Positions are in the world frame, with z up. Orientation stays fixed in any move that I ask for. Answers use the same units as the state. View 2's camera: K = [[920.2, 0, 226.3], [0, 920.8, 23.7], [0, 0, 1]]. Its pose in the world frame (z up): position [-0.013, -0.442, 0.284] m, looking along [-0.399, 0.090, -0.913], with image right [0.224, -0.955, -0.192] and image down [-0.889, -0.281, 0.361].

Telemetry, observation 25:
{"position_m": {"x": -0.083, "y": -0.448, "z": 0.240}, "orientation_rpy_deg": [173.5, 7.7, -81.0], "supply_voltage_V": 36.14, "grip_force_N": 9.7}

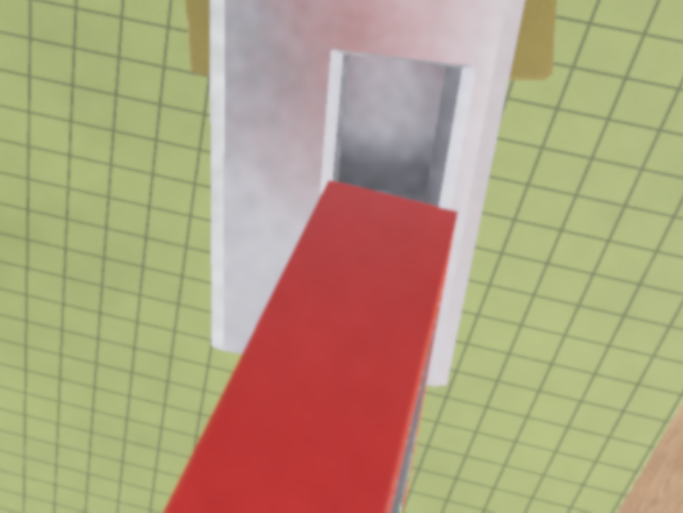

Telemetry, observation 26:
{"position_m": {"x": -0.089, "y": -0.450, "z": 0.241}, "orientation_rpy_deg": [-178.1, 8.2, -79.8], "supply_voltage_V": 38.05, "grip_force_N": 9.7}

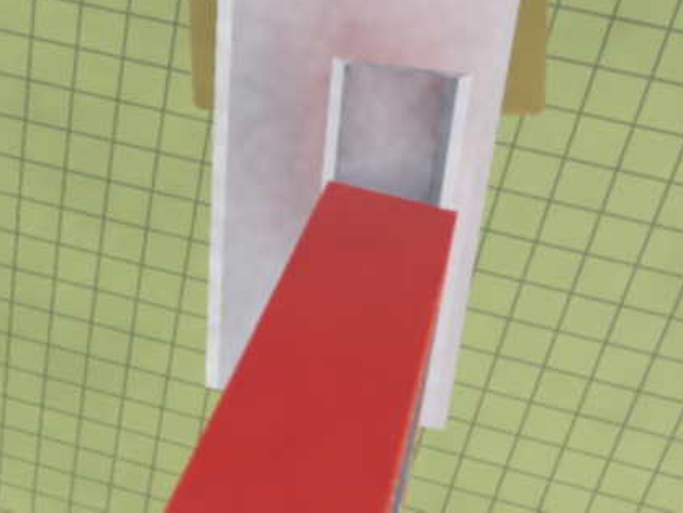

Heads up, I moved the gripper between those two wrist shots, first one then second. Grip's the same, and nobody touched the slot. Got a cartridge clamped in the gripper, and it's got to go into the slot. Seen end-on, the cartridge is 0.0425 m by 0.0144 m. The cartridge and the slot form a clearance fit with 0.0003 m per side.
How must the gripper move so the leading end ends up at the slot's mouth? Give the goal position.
{"x": -0.086, "y": -0.450, "z": 0.218}
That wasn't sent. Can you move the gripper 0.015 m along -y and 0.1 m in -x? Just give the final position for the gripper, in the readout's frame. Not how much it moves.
{"x": -0.189, "y": -0.465, "z": 0.241}
